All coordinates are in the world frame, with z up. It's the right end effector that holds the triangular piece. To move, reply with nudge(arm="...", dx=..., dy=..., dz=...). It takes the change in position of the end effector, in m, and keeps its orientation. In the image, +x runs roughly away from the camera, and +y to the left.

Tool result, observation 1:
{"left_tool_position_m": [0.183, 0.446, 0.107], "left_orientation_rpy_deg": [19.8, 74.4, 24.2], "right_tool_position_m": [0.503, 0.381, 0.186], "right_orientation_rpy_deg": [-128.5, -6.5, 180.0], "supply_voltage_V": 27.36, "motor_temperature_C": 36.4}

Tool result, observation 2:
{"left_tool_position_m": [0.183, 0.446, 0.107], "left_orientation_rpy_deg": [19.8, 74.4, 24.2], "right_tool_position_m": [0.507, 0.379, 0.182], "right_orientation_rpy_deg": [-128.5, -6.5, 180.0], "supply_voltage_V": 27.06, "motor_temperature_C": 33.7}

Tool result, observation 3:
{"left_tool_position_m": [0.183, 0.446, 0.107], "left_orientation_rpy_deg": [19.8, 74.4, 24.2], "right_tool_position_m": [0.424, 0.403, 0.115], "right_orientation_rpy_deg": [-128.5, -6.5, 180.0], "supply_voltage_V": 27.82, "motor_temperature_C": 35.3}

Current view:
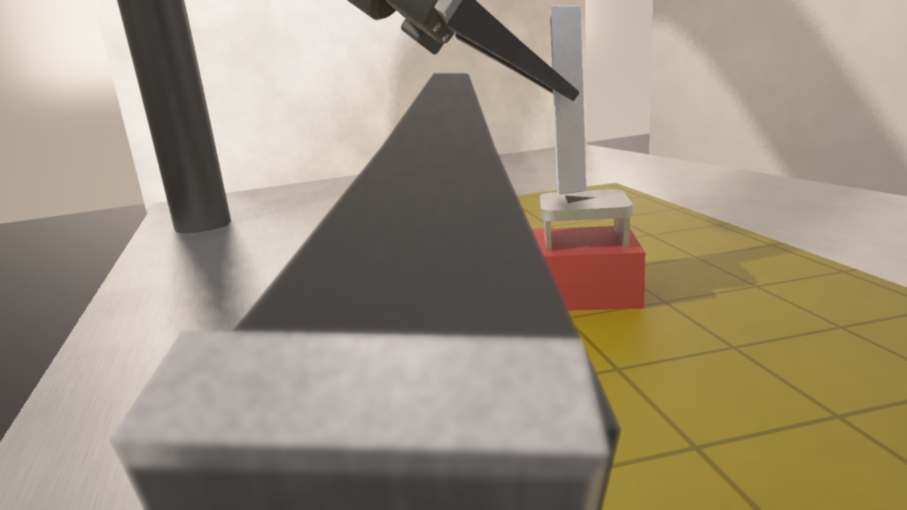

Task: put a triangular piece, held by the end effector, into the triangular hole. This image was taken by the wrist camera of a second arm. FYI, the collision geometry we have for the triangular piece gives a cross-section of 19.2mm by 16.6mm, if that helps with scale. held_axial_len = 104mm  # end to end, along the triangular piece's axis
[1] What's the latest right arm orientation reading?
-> [-128.5, -6.5, 180.0]
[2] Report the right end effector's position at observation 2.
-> [0.507, 0.379, 0.182]
